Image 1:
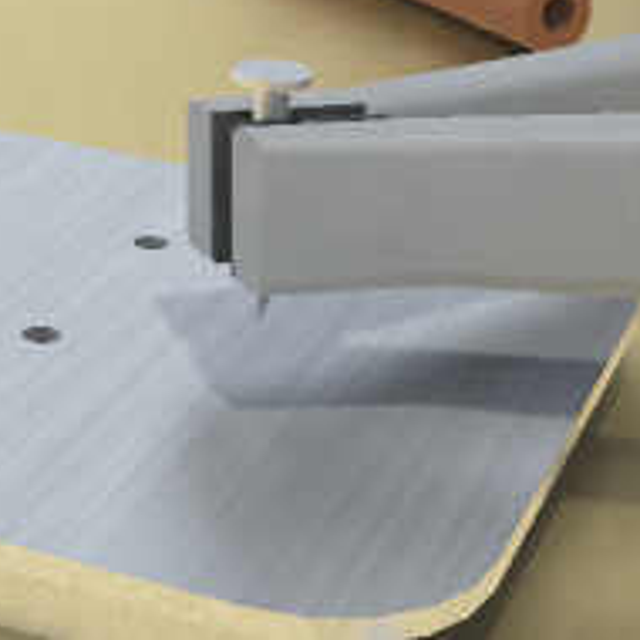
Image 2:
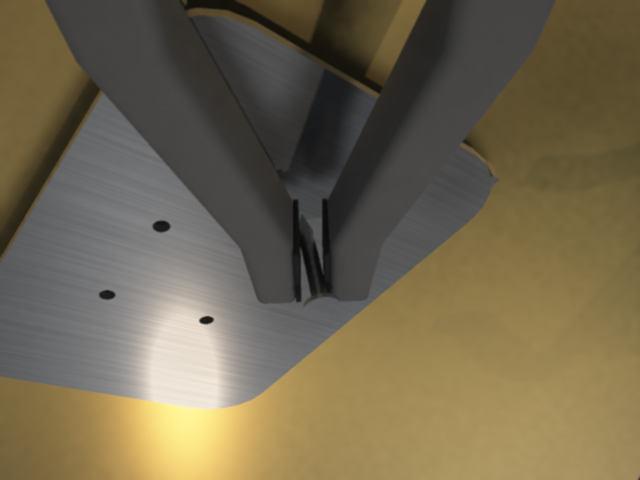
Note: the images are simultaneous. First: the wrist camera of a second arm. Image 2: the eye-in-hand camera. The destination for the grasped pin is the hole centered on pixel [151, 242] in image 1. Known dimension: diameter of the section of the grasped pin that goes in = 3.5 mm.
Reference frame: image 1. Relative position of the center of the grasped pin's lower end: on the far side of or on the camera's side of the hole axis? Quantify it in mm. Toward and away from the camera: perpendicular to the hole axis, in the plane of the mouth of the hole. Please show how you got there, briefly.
Image 1: tip at (258, 319), hole at (151, 242)
Image 2: tip at (301, 215), hole at (161, 226)
Let g be the gap along the axis, d the offset away from image 1's camera, and s the offset to the right in image 1
s ≈ 12.0 mm
In image 1 it looks -7.0 mm out along the axis: 0.93 g + 0.36 d - 0.01 s = -7.0
In image 2 it looks 31.7 mm across the axis (right is positive): -0.99 d + 0.14 s = 31.7
Solving: g = 4.3 mm, d = -30.3 mm
=> Camera's side, 30.3 mm
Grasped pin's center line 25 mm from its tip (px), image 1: (272, 82)
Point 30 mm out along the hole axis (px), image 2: (164, 335)
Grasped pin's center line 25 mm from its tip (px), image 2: (321, 303)
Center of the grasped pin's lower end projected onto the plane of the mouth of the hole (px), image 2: (298, 201)
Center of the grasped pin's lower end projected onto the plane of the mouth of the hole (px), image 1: (256, 360)
